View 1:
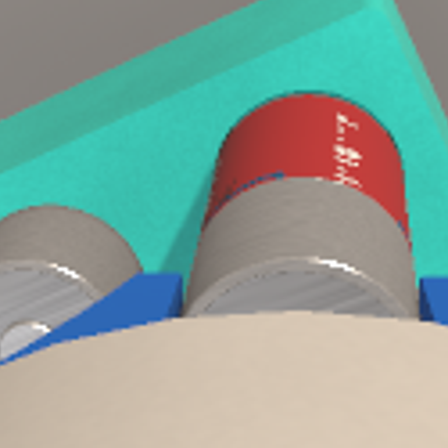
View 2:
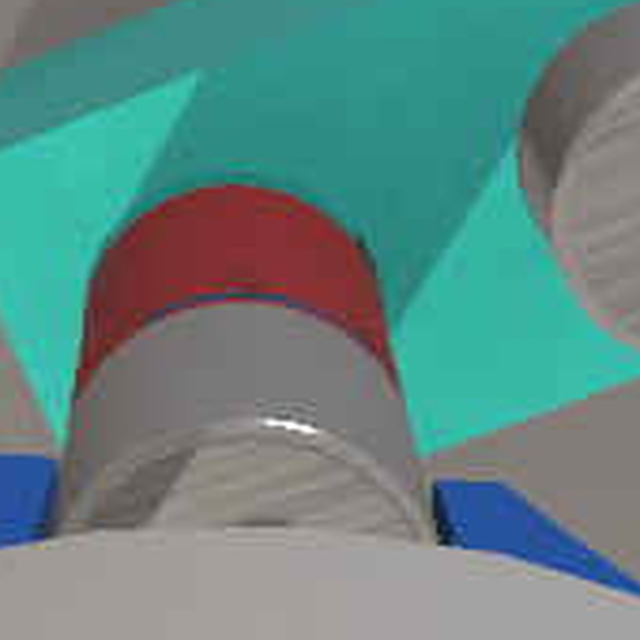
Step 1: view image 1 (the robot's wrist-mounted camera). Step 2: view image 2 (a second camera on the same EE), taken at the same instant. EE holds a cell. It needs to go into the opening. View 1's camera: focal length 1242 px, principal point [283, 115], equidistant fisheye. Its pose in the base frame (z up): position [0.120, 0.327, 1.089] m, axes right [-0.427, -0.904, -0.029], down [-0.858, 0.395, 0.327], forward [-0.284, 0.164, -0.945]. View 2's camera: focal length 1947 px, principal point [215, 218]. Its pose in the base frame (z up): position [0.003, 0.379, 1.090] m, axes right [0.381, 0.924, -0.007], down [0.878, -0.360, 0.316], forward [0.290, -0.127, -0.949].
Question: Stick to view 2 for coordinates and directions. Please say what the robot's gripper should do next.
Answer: It's lined up and straight, so slide it straight in.
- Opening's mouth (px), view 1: [309, 181]
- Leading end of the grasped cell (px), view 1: [309, 183]
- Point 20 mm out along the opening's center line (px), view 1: [307, 243]
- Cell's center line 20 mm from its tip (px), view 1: [305, 246]
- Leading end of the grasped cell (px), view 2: [233, 324]
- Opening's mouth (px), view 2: [233, 315]
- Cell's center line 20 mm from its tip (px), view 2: [237, 417]
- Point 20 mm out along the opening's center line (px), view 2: [234, 407]
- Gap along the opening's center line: 1.4 mm
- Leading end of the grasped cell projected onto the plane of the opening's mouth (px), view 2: [233, 318]
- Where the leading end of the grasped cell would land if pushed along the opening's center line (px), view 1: [309, 179]
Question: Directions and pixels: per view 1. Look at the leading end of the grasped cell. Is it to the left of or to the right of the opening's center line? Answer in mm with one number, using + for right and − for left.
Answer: 0.0
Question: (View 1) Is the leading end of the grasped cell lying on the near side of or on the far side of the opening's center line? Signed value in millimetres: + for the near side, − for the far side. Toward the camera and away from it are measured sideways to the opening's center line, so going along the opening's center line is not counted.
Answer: 0.3
